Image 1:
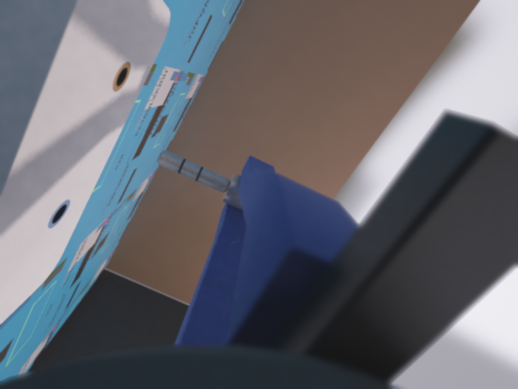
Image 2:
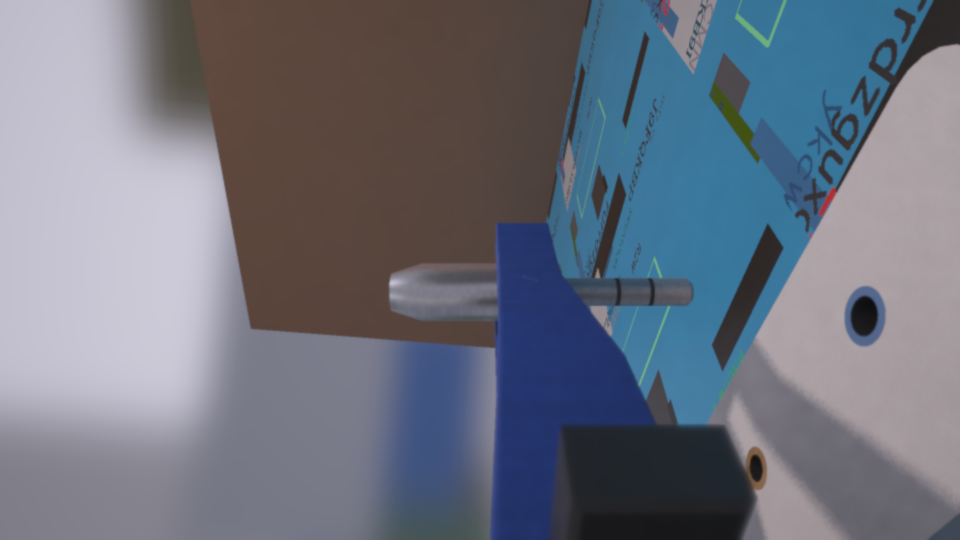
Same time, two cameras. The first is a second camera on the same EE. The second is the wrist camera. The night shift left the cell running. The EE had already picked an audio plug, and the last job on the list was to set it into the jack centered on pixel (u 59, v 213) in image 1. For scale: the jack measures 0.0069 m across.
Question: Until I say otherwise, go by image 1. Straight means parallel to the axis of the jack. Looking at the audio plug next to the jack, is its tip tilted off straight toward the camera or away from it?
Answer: Its tip is tilted off away from the camera.
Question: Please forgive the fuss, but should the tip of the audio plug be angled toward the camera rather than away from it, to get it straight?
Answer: Yes
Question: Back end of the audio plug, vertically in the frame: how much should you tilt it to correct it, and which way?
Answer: 4°, down
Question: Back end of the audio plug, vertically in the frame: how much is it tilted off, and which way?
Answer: 4°, up
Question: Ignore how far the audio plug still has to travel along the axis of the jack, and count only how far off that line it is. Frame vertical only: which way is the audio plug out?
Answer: Toward the top
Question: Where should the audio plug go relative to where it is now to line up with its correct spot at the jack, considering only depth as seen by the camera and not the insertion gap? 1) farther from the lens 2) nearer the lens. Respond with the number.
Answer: 2
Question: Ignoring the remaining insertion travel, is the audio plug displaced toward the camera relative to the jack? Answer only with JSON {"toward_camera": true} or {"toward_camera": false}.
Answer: {"toward_camera": false}
